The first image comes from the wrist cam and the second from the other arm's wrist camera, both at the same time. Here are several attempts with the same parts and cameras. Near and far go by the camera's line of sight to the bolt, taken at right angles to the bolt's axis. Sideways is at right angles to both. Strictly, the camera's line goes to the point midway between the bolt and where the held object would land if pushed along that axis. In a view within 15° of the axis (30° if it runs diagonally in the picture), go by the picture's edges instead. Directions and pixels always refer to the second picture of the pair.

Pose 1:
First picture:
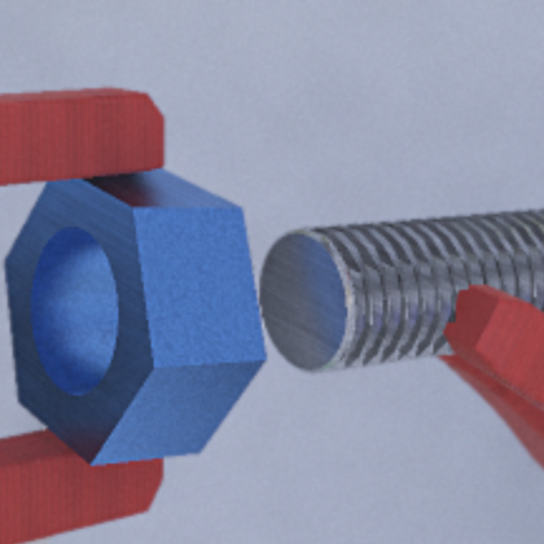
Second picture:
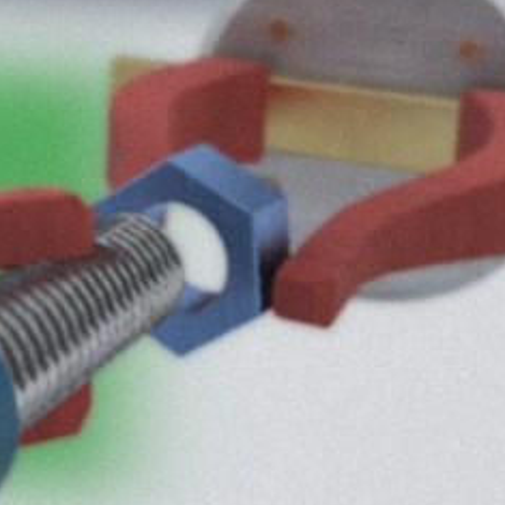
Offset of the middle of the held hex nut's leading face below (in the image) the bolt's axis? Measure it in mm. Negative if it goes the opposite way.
1.7
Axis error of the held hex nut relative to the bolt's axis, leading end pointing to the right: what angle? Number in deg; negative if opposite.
-3
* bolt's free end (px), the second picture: (133, 268)
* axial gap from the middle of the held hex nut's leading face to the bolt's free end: 10.7 mm

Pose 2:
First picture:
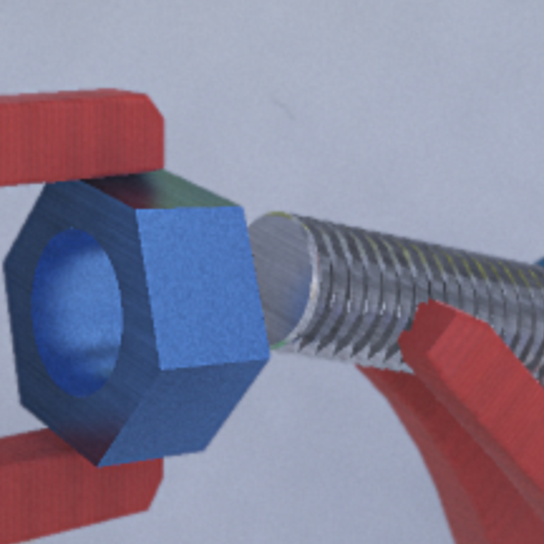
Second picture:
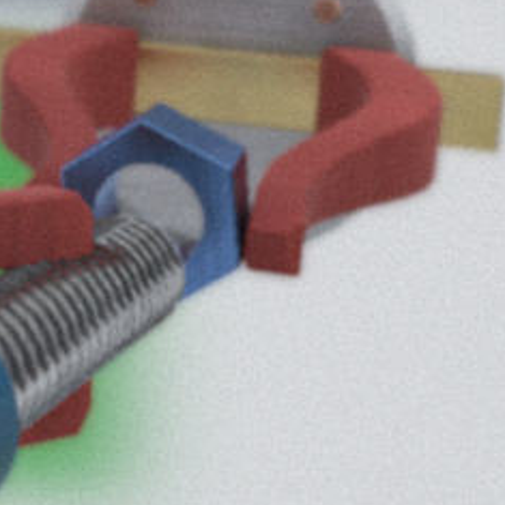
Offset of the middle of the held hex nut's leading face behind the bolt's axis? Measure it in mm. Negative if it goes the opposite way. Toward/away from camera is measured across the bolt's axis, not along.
0.6
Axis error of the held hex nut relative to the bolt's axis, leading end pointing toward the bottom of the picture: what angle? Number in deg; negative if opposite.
8
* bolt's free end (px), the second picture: (133, 268)
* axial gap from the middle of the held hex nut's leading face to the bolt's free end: 10.1 mm
